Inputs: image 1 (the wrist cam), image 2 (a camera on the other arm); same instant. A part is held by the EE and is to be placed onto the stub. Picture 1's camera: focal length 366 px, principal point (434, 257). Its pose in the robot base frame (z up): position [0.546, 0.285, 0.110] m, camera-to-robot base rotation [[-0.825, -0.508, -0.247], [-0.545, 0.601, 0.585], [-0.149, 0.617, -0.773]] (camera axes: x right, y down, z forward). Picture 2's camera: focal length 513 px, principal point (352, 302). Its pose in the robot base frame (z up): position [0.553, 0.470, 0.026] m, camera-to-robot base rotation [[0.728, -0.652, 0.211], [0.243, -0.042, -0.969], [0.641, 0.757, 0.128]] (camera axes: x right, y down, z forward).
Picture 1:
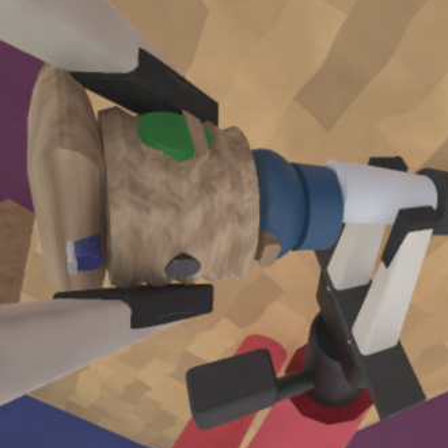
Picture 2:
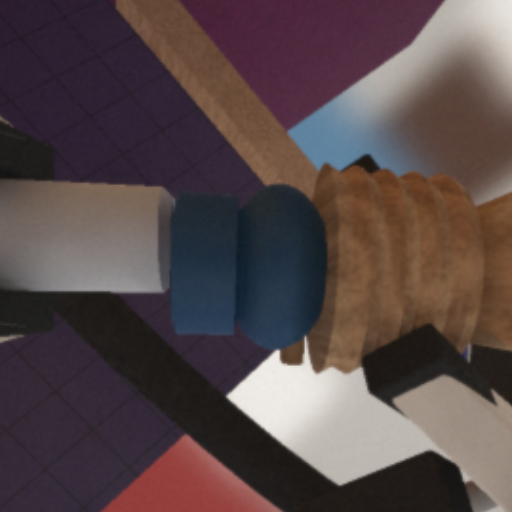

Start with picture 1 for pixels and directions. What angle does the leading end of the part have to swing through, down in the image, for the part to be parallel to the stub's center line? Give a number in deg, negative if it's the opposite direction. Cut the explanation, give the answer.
2.4
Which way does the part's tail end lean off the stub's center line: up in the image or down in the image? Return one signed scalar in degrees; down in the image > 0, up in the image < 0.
2.4
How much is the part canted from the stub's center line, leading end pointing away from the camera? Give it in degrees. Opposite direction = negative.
0.4
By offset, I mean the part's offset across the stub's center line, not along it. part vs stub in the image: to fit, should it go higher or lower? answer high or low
high
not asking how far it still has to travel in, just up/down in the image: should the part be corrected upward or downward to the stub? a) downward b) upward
b
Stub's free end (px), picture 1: (326, 189)
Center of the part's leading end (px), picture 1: (323, 208)
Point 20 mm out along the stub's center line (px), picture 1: (263, 182)
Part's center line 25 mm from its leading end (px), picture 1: (241, 205)
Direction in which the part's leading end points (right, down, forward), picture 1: [0.72, -0.06, 0.69]
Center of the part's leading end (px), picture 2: (179, 263)
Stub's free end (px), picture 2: (174, 240)
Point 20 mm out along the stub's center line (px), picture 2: (275, 243)
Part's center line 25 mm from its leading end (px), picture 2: (307, 269)
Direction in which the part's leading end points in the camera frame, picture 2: [-0.98, -0.03, -0.22]
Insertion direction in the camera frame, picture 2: [-0.97, 0.00, -0.24]
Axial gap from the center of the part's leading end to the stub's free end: 1.2 mm
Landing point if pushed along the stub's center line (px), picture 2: (172, 262)
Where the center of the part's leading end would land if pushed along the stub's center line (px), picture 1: (326, 208)
